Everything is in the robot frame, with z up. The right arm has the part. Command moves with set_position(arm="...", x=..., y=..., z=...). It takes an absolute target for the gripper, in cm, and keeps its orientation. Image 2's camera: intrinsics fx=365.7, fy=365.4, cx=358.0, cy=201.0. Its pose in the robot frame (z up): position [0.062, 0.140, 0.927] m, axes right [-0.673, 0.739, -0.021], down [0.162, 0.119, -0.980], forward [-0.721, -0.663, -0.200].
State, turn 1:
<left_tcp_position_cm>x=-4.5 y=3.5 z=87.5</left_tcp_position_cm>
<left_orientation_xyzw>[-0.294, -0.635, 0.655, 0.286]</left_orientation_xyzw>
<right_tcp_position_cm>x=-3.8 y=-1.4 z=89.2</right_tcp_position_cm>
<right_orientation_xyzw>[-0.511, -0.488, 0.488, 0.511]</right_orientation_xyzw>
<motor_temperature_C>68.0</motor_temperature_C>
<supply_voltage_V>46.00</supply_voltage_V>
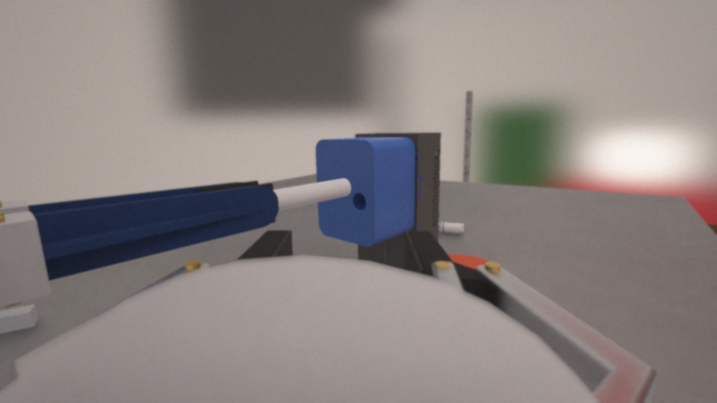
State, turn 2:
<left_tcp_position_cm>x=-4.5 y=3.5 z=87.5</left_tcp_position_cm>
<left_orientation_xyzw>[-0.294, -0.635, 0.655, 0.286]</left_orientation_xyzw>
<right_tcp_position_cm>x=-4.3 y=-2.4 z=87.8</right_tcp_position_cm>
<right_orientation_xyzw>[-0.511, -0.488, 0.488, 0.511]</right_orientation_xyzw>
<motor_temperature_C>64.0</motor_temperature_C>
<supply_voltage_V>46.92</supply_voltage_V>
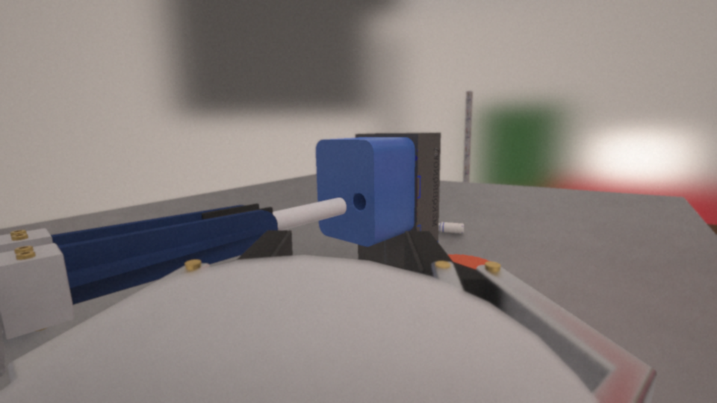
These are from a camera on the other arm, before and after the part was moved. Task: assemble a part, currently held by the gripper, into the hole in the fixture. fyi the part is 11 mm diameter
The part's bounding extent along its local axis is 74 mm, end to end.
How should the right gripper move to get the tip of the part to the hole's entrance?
set_position(arm="right", x=-6.1, y=-2.4, z=87.8)
